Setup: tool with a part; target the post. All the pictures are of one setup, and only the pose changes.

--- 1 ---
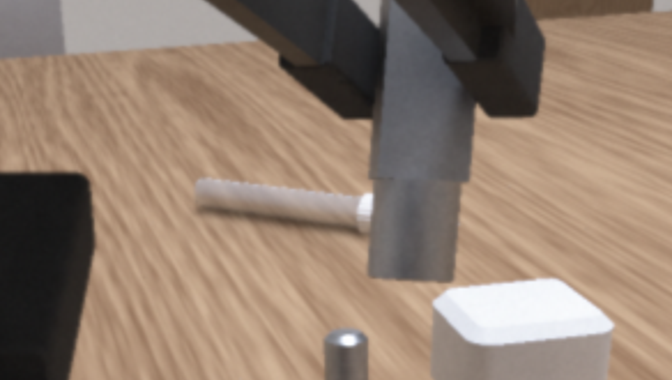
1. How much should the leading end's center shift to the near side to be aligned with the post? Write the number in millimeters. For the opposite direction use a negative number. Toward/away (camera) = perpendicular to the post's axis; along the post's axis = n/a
+4.9

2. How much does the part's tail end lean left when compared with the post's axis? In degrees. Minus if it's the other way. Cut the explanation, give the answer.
-4
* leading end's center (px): [409, 279]
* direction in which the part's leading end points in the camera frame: [-0.05, 0.99, 0.13]

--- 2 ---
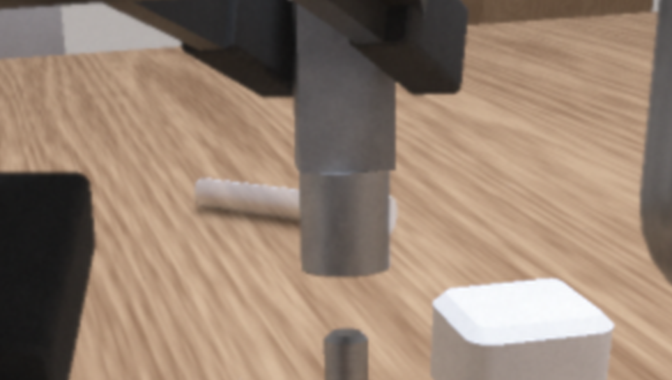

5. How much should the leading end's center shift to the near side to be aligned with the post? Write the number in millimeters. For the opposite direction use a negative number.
0.0

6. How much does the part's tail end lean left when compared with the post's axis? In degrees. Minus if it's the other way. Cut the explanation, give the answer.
0
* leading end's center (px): [345, 269]
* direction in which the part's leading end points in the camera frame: [0.04, 0.96, 0.28]
